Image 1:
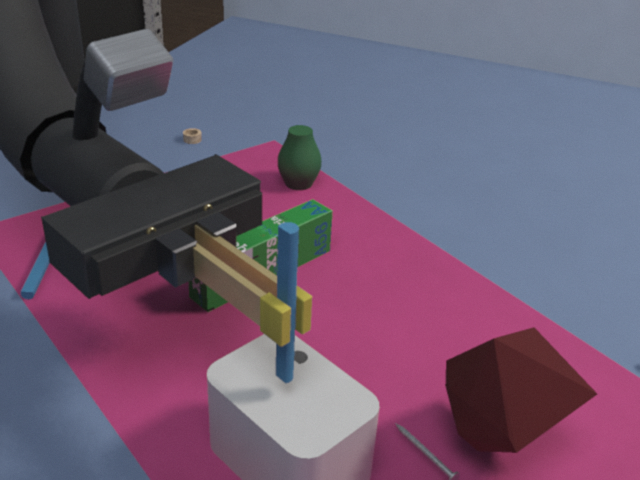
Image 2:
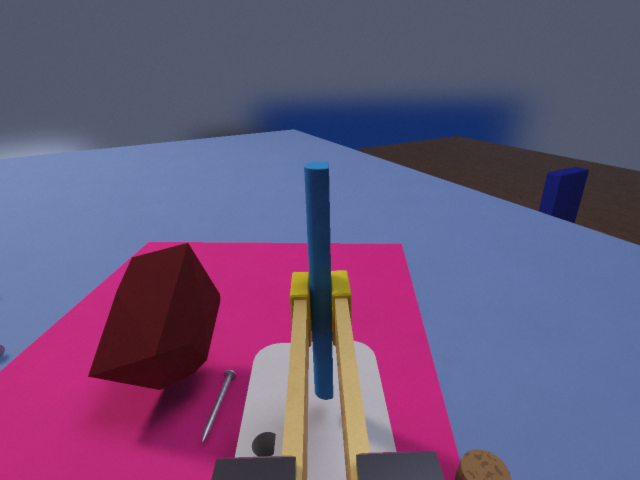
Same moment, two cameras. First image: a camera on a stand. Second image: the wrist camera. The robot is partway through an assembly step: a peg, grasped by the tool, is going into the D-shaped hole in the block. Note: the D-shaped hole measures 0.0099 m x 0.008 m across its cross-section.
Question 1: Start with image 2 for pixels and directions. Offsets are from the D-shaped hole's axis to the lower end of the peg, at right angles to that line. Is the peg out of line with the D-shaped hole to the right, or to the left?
right
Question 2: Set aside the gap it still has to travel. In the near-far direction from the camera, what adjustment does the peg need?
Move it nearer the camera.
